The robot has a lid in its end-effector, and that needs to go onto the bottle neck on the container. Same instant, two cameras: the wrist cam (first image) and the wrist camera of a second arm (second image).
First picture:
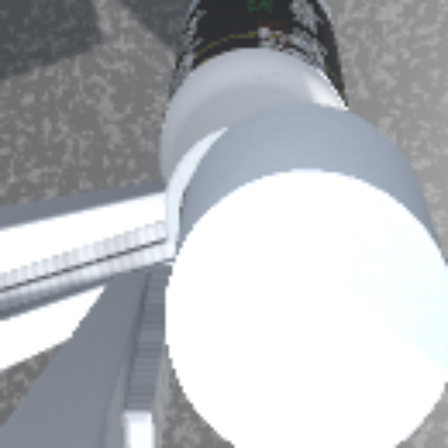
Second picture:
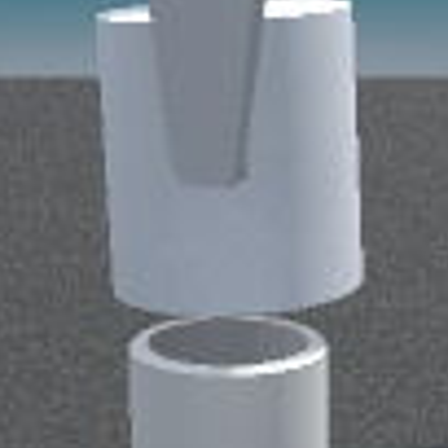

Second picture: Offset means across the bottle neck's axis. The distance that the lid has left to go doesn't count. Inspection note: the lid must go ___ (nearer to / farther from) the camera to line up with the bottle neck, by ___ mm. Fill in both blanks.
Nearer to, 4.9 mm
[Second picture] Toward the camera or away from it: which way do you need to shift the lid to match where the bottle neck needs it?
Toward
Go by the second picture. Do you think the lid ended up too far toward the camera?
No
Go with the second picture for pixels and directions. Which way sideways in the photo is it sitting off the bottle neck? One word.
right
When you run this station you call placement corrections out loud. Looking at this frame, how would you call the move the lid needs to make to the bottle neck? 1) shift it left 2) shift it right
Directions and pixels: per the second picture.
1
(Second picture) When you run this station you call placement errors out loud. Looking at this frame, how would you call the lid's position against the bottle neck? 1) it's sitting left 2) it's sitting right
2
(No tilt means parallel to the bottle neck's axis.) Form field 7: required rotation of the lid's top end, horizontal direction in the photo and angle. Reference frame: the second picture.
Right, 3°
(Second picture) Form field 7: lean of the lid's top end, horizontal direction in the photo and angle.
Left, 3°
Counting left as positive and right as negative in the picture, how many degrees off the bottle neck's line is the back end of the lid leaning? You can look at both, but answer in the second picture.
3°
